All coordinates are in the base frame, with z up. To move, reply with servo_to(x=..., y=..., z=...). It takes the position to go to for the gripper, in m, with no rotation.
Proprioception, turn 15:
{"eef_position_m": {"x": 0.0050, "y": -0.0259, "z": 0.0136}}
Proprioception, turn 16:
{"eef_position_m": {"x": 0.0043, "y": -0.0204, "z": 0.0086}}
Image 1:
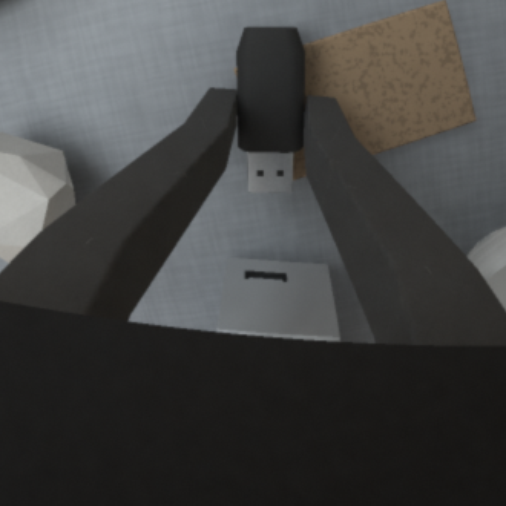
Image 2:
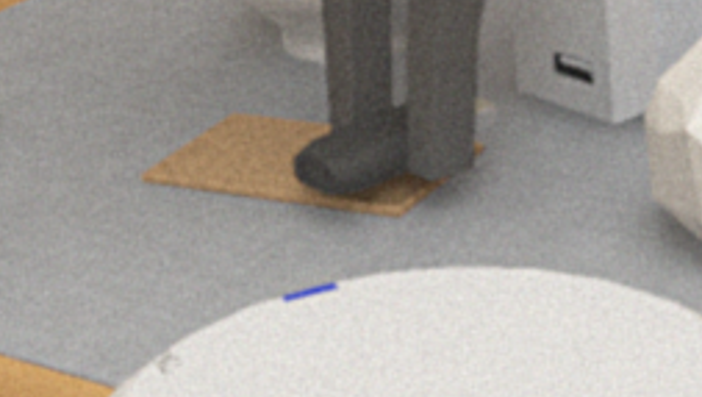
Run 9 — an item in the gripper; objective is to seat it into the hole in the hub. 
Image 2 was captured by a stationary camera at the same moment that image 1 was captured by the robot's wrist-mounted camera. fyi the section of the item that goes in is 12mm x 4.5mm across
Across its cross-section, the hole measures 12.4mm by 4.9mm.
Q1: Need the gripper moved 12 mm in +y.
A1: servo_to(x=0.0043, y=-0.0084, z=0.0086)
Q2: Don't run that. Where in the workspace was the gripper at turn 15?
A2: {"x": 0.0050, "y": -0.0259, "z": 0.0136}
